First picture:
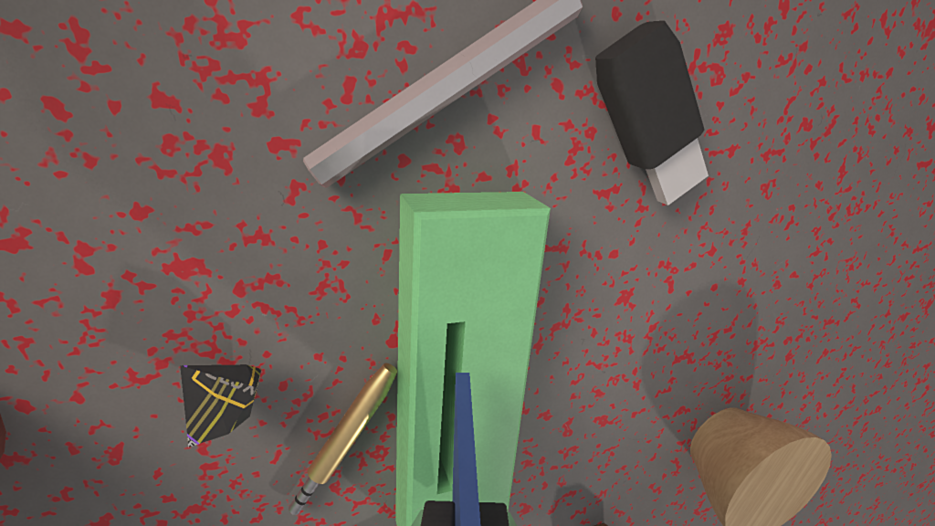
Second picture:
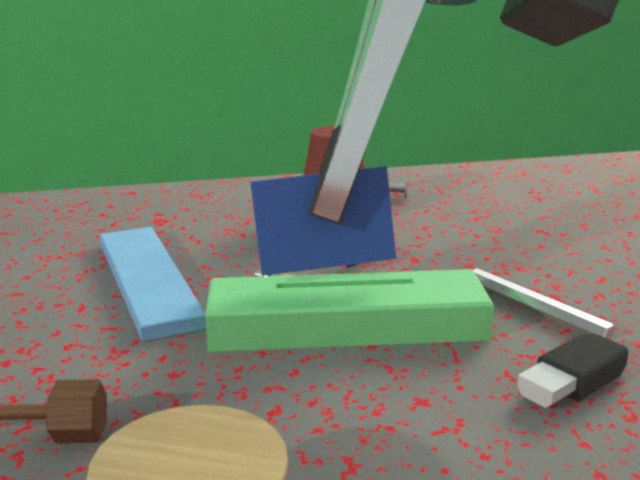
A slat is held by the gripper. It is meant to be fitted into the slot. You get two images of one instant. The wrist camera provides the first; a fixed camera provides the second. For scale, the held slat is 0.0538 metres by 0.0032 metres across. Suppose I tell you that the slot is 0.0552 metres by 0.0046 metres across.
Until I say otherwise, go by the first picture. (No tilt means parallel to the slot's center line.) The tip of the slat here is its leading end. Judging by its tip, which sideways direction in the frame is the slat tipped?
Right
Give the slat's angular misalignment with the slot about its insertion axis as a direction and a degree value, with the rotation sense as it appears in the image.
anticlockwise 3 deg
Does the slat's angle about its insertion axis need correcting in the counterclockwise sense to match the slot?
No.
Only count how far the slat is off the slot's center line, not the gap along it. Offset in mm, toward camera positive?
-6 mm
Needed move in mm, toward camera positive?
6 mm
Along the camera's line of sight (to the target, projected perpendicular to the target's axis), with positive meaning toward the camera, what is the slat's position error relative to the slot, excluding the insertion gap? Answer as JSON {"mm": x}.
{"mm": -6}
